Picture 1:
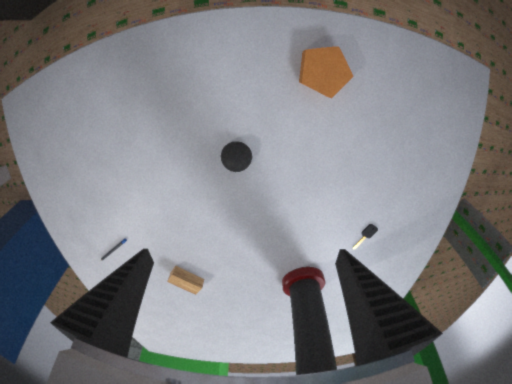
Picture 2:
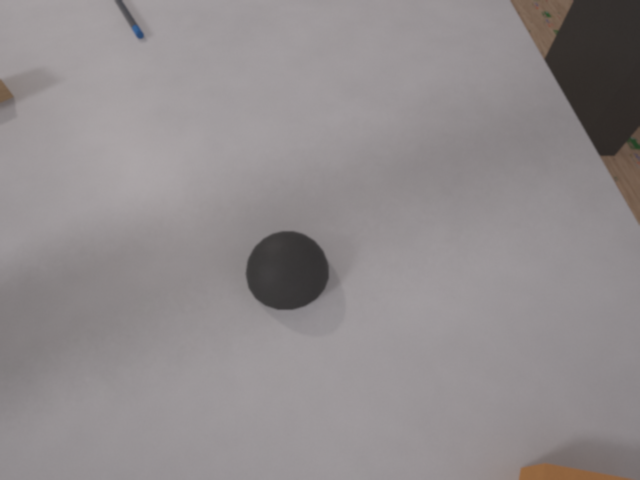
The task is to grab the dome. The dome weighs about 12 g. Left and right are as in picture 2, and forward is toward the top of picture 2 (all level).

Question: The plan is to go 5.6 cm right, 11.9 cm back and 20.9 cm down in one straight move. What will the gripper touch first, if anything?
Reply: The table
